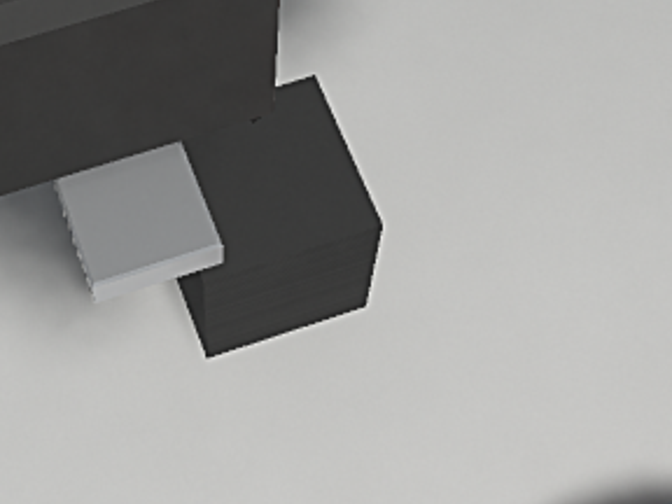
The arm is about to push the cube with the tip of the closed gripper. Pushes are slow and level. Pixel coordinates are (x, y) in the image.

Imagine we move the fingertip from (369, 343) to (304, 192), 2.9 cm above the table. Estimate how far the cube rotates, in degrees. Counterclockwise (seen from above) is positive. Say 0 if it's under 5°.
26
